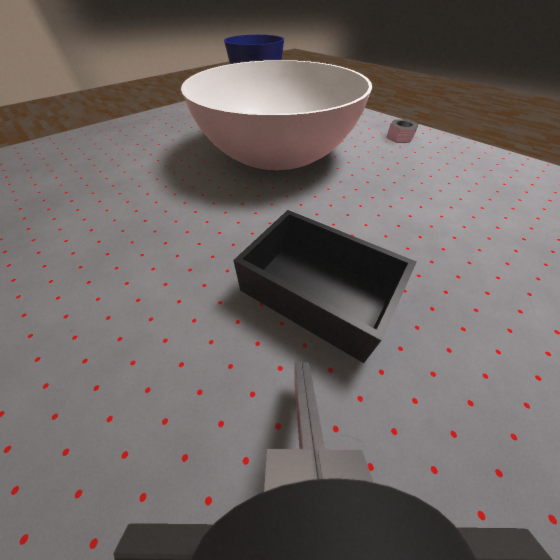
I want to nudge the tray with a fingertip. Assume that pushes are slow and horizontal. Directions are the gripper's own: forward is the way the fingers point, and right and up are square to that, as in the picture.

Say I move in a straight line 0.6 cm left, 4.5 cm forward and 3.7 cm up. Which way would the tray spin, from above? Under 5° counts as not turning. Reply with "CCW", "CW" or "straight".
CW
